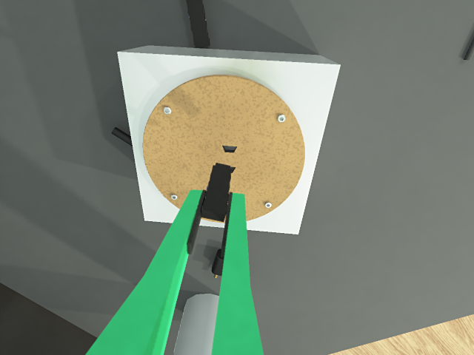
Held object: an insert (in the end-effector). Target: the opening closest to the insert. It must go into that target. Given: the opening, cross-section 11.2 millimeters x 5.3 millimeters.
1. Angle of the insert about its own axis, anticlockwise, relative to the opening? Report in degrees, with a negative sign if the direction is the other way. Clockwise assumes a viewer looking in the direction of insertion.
-10
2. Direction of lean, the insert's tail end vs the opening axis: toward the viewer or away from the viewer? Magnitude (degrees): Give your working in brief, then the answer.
If it were straight, the insert would be seen about 29° from end-on
It's seen about 29° from end-on
Its tail end leans 29 - 29 = 0°
=> 0 degrees
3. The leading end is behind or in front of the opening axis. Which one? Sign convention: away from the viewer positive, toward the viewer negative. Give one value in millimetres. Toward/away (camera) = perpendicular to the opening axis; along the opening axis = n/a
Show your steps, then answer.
Leading end at [222, 166], opening at [229, 149]
Gap along the axis ≈ 25.8 mm
Pushed straight in, it lands at [226, 150]
Its miss has a component of 1.5 px away from the viewer
Scale that way ≈ 1.24 px/mm
Offset = 1.5 / 1.24 = 1.2 mm
=> 1.2
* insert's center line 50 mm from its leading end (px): [213, 215]
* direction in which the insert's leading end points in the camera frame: [0.07, -0.52, 0.85]
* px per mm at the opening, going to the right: 1.4
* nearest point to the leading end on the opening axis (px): [226, 165]
